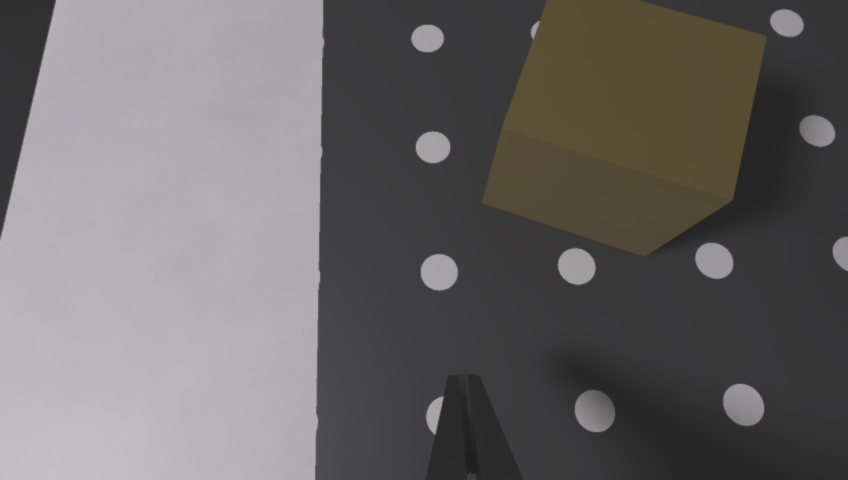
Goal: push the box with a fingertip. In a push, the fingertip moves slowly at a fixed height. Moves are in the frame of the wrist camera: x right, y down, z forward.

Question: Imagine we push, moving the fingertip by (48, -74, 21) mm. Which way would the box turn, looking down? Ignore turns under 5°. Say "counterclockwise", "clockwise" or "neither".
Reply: neither

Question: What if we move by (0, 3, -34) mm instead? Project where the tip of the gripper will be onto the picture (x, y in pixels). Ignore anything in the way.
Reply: (473, 431)

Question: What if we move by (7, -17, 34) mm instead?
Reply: (476, 311)

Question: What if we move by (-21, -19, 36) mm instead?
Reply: (402, 305)

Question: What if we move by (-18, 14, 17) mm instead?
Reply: (407, 410)

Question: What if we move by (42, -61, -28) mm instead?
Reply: (636, 174)

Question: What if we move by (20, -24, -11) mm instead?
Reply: (534, 310)
